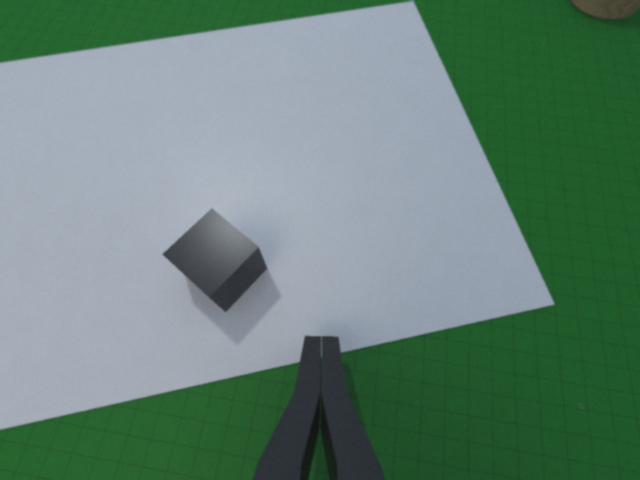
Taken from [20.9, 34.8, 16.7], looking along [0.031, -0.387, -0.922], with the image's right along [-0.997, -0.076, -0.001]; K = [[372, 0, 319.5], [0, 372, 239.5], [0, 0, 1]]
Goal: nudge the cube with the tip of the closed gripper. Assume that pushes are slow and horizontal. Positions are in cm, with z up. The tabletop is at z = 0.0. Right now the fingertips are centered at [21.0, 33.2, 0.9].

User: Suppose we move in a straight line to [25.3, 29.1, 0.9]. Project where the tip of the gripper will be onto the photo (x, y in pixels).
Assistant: [231, 253]

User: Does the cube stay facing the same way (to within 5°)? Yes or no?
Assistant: No

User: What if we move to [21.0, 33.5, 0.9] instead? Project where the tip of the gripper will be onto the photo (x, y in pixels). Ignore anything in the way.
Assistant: [320, 361]
